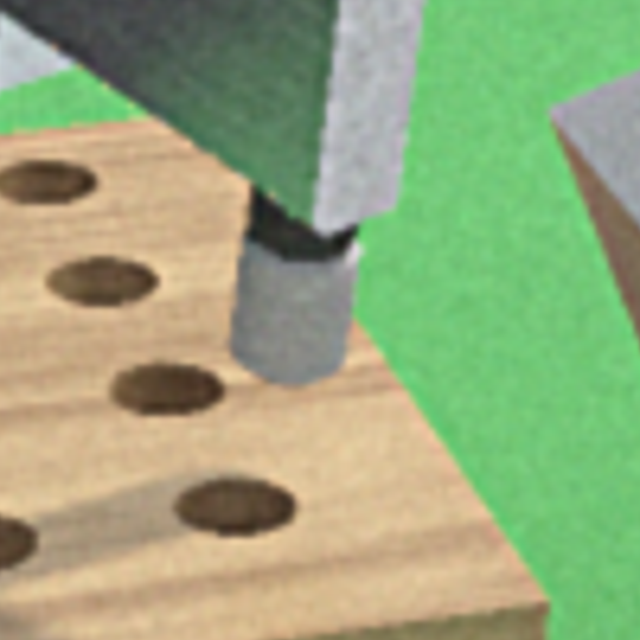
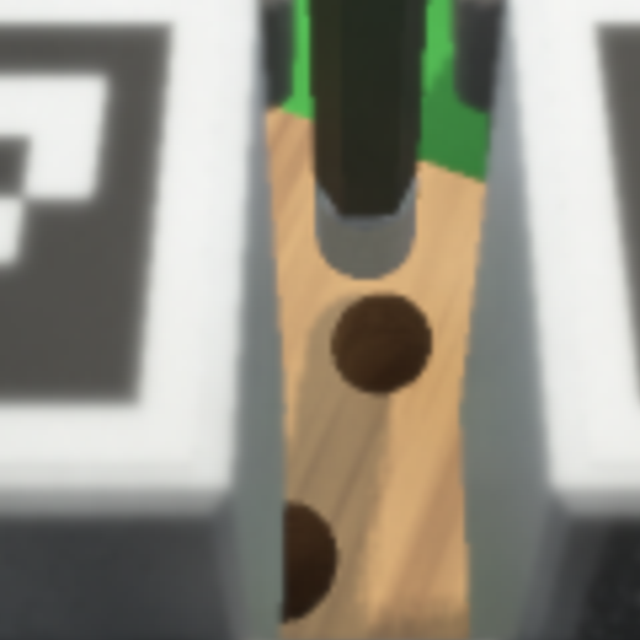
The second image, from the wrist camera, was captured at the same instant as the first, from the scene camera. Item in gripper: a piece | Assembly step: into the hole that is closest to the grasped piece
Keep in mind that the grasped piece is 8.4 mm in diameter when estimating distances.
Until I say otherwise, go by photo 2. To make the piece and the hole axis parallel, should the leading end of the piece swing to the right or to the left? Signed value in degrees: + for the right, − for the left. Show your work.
Leading end at [365, 237]
30 mm back along its center line: [367, 38]
If it were straight, that would be at [306, 38]
The difference has a component of 58.3 px to the right
At about 14.08 px/mm, that's 58.3 / 14.08 = 4.1 mm
Its upper end leans asin(4.1 / 30) = 8° that way, so its leading end points to the left
Answer: +8
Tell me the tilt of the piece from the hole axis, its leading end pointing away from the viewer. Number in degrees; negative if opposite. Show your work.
If it were straight, the piece would be seen about 28° from end-on
It's seen about 26° from end-on
Its upper end leans 28 - 26 = 2° toward the viewer, so its leading end points away from the viewer
Answer: +2
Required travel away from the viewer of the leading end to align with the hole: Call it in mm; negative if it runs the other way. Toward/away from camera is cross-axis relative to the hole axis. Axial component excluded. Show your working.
Photo 2: leading end at [365, 237], hole at [381, 342]
Photo 1: leading end at [286, 361], hole at [236, 506]
Let g be the gap along the axis, d the offset away from photo 2's camera, and s the offset to the right in photo 2
s ≈ 1.2 mm
In photo 2 it looks 8.1 mm out along the axis: 0.41 g + 0.91 d - 0.01 s = 8.1
In photo 1 it looks 10.2 mm out along the axis: 0.88 g + 0.4 d - 0.26 s = 10.2
Solving: g = 9.9 mm, d = 4.4 mm
Answer: -4.4
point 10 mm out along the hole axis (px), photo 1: [237, 380]
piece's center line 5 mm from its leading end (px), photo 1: [293, 302]
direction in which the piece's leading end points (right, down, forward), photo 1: [-0.14, 0.85, 0.51]
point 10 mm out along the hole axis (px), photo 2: [365, 290]
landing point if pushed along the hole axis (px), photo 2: [380, 290]
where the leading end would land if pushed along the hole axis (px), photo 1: [284, 486]
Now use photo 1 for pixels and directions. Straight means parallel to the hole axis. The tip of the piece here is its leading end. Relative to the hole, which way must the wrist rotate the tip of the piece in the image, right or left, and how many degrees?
Right, 5 degrees
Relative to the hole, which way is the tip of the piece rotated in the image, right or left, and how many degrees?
Left, 5 degrees
